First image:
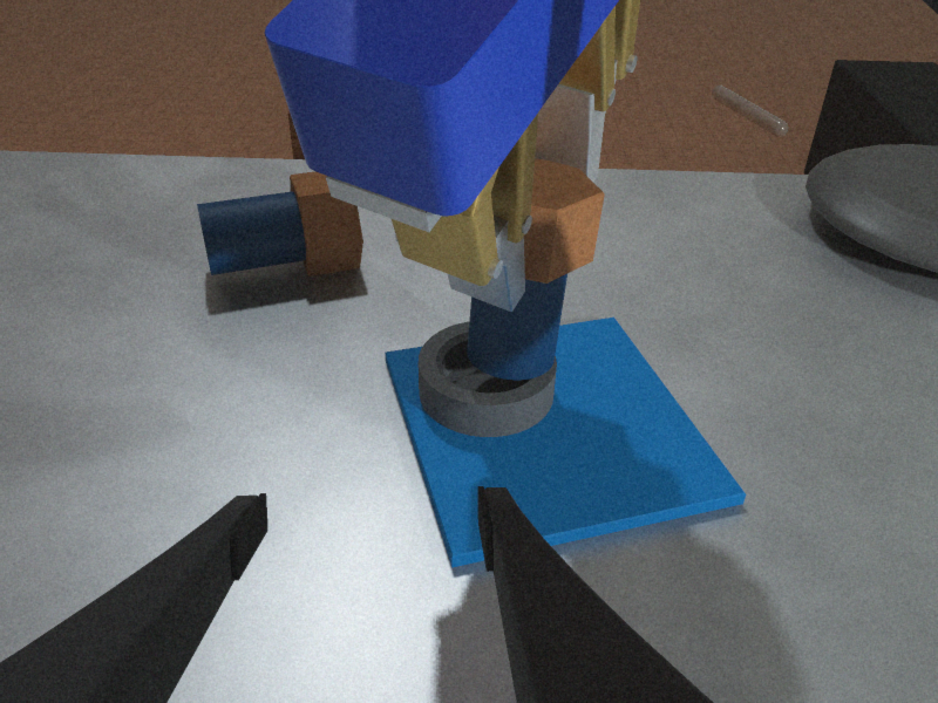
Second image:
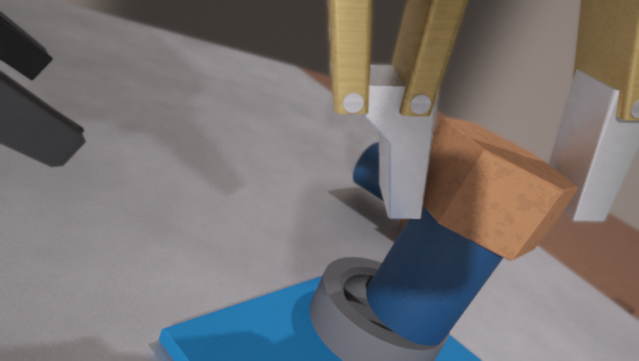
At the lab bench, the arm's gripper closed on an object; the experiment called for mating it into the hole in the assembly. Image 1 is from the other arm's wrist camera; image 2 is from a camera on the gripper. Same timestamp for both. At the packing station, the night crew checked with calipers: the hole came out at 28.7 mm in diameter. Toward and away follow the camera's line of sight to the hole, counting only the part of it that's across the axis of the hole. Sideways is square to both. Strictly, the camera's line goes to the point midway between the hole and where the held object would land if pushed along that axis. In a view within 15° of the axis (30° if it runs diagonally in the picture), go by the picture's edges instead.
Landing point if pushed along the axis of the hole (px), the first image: [510, 357]
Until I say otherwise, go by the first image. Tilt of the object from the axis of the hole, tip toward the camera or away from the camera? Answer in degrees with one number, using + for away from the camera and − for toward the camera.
-3
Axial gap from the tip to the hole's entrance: 1.2 mm
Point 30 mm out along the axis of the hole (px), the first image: [490, 278]
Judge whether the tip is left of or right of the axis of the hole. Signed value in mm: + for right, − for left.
7.2
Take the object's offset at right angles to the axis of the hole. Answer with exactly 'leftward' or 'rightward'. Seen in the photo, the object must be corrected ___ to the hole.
leftward
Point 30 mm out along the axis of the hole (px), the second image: [427, 220]
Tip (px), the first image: [510, 354]
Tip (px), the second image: [405, 310]
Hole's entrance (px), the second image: [386, 298]
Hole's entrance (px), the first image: [487, 359]
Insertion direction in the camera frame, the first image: [-0.02, 0.80, 0.60]
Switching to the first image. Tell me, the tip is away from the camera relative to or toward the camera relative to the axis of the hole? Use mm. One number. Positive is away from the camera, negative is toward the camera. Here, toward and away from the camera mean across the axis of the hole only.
2.0
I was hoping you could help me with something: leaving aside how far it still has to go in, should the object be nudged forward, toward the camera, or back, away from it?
forward
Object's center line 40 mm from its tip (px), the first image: [524, 239]
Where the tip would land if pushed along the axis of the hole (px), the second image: [404, 313]
